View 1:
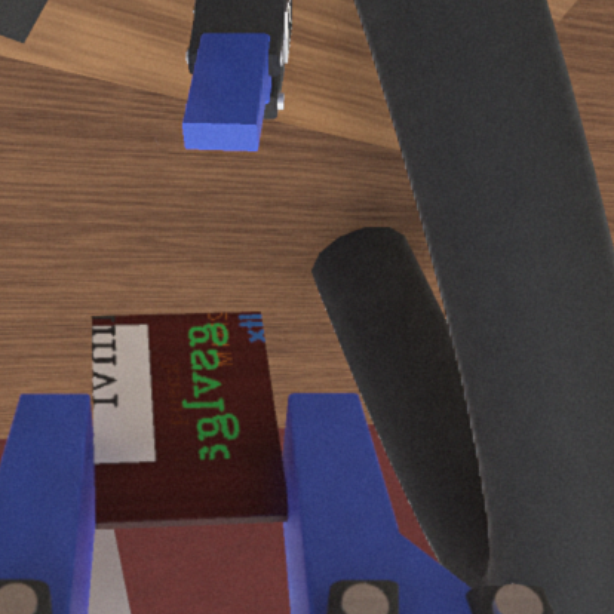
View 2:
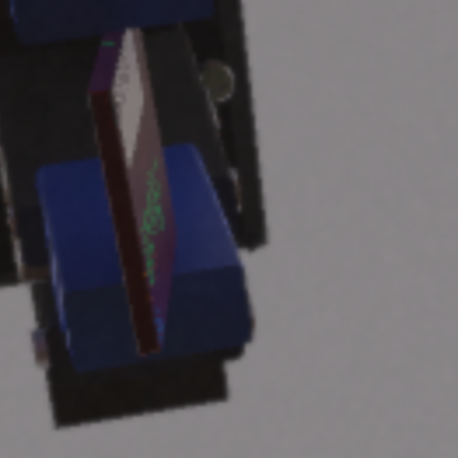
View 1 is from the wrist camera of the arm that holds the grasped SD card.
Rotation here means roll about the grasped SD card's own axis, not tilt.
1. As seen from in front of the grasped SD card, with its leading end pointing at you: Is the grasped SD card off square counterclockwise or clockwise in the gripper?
counterclockwise
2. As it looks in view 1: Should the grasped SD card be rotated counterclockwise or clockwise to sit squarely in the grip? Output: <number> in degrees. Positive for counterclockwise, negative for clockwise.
3
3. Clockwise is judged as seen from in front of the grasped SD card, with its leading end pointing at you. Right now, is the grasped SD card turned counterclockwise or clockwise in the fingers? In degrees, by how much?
counterclockwise, 3 degrees
